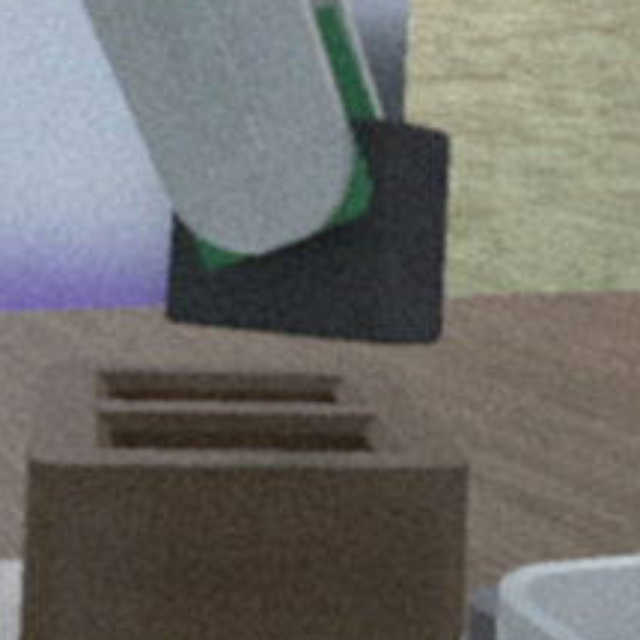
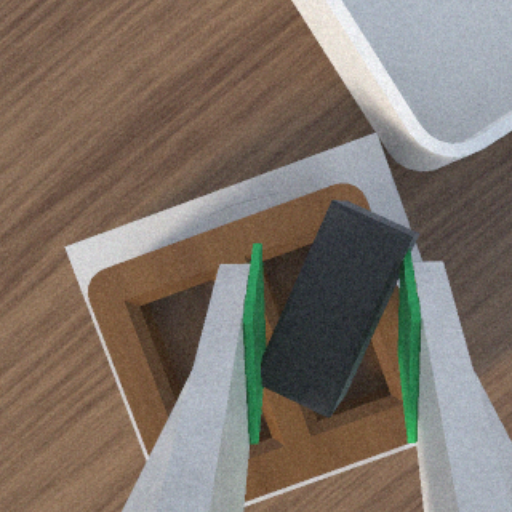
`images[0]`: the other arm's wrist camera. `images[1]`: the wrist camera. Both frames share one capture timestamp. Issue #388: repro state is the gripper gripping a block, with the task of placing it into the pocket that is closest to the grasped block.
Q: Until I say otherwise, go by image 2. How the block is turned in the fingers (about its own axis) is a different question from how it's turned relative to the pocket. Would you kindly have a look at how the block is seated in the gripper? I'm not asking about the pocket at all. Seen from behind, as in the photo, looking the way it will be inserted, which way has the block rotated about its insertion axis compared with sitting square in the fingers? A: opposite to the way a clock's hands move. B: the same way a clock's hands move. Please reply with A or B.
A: B
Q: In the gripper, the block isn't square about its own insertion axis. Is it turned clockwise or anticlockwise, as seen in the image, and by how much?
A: clockwise, 24.8°
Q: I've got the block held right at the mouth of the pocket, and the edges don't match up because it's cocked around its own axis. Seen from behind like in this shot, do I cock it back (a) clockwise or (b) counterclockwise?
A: b
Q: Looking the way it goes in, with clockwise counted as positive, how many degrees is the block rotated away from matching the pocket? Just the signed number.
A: +44.3
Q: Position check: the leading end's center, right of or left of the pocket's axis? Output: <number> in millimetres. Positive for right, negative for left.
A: +3.9
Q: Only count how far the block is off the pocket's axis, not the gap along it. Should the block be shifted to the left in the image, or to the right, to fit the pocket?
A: It should be shifted to the left.
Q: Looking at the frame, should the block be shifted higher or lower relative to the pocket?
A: Lower
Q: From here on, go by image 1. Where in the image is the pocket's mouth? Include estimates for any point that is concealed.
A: (245, 430)
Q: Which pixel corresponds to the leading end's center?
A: (299, 333)
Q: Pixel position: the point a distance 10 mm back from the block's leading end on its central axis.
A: (304, 247)
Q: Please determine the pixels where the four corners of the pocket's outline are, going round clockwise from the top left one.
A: (111, 414), (364, 417), (387, 448), (112, 445)
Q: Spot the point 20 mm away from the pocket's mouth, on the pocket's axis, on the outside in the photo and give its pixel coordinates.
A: (251, 263)
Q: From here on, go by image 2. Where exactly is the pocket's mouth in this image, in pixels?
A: (325, 330)
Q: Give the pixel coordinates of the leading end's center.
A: (347, 297)
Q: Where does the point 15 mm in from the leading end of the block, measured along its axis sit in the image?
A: (337, 305)
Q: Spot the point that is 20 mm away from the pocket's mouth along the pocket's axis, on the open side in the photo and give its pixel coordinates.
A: (325, 342)
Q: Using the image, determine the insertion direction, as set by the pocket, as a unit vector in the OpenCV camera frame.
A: [0.01, -0.08, 1.00]
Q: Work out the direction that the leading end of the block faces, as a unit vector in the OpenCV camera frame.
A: [0.14, -0.09, 0.99]
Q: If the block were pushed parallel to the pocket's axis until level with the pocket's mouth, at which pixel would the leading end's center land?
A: (346, 292)
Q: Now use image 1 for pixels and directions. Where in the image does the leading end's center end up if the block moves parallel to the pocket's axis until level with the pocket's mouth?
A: (294, 444)
